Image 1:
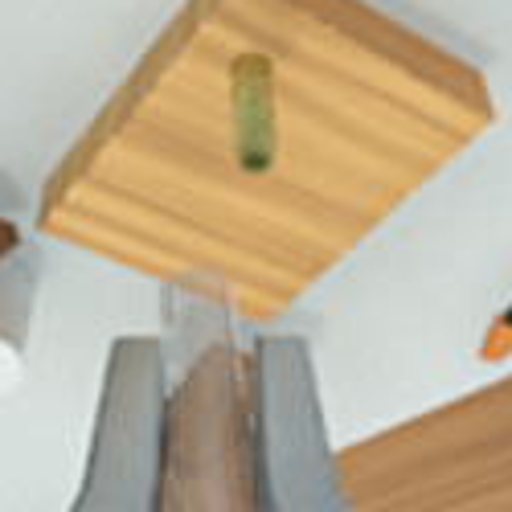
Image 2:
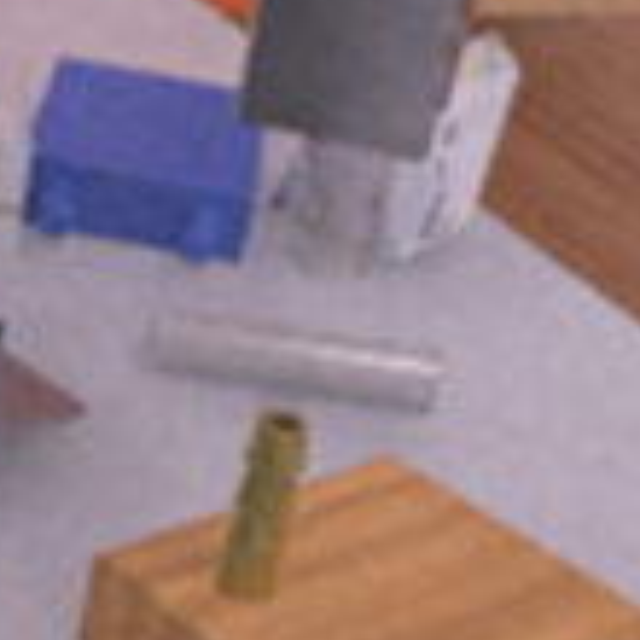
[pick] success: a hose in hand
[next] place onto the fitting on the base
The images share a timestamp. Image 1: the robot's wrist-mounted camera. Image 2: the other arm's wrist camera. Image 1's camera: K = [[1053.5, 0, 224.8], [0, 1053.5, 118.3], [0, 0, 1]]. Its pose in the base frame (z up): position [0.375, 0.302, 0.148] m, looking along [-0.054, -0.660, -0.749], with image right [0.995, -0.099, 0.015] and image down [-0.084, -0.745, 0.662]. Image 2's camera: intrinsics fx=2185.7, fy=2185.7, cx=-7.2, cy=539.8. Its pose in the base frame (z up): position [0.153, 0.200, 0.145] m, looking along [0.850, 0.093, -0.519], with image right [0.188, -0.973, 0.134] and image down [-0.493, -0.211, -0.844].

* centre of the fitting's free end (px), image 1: (255, 161)
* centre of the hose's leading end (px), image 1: (195, 289)
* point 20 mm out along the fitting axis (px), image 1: (261, 265)
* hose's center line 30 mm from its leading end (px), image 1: (212, 493)
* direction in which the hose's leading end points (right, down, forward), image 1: [-0.08, -0.62, 0.78]
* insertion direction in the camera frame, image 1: [-0.01, -0.66, 0.75]
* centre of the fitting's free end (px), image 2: (283, 422)
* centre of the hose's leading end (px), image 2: (327, 265)
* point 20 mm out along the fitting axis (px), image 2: (321, 257)
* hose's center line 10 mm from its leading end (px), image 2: (345, 171)
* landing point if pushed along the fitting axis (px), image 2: (282, 460)
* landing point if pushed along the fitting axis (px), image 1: (196, 169)

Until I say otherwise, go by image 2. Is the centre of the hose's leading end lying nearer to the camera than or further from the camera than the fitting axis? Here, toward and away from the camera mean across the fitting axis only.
nearer

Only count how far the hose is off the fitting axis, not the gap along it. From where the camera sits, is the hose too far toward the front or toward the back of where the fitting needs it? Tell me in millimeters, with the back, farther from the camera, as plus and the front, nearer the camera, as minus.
-8.8 mm

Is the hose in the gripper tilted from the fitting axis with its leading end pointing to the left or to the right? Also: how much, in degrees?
right, 2 degrees

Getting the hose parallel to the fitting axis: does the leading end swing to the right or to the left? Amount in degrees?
left, 2 degrees
